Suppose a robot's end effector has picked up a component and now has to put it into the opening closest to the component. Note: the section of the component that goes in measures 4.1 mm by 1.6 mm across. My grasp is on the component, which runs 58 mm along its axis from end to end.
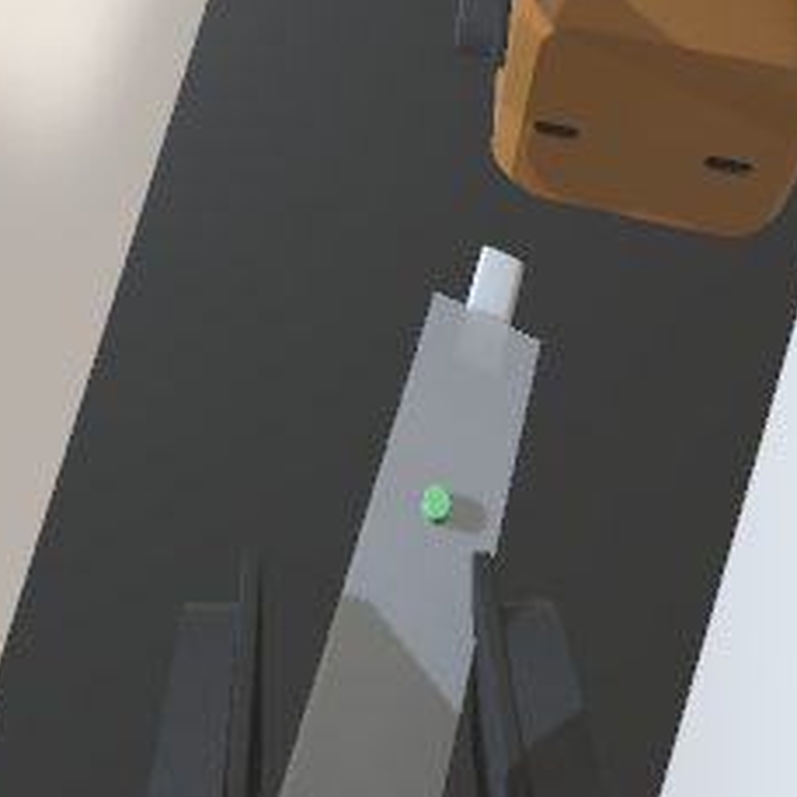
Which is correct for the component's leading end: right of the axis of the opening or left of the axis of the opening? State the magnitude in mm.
5.1 mm left

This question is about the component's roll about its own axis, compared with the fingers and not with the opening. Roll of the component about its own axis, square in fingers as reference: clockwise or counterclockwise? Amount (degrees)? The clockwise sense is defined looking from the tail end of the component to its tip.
Hard to tell from this view: somewhere between 9° clockwise and 27° counterclockwise. A closer look or another angle would help.

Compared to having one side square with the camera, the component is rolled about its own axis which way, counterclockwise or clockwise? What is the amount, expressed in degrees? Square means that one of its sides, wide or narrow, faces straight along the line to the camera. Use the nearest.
Can't tell exactly from this view: somewhere between 19° clockwise and 17° counterclockwise. A closer look or another angle would help.

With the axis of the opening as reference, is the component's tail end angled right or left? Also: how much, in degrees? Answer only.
12° left

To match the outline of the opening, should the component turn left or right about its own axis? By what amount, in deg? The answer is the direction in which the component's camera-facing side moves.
Hard to tell from this view: probably between 22° left and 15° right. I'd look again from closer, or from another side.

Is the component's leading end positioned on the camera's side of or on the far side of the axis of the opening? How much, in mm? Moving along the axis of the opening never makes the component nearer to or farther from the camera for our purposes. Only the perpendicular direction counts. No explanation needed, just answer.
0.7 mm to the camera's side

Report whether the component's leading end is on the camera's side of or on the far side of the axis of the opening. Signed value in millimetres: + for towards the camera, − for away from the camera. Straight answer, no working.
0.7

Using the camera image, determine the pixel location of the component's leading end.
[503, 257]

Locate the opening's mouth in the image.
[556, 130]

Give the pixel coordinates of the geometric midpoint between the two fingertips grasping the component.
[367, 645]

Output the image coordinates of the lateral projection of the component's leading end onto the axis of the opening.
[556, 269]
